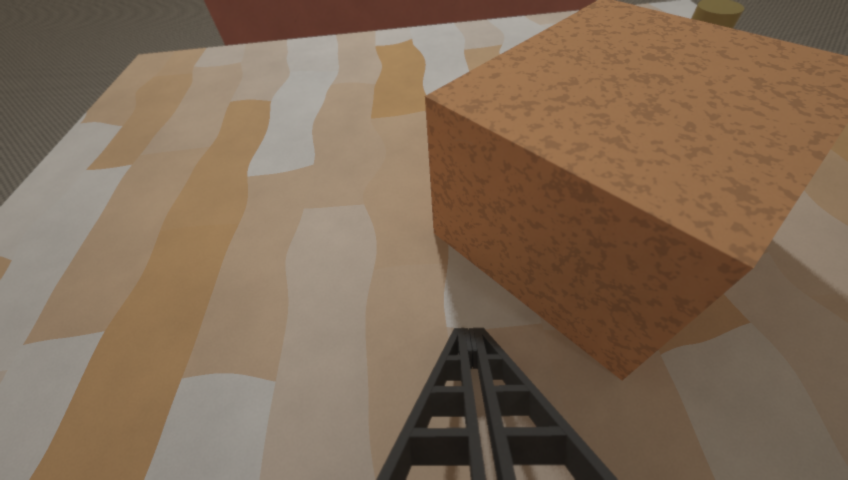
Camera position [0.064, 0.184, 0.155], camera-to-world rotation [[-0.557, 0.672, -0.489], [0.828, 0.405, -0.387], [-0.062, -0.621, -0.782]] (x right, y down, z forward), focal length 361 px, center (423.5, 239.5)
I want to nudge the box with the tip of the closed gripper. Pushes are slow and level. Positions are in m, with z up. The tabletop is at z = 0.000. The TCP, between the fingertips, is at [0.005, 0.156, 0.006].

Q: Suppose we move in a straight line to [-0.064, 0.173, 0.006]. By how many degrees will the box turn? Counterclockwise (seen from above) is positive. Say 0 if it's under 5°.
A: 0
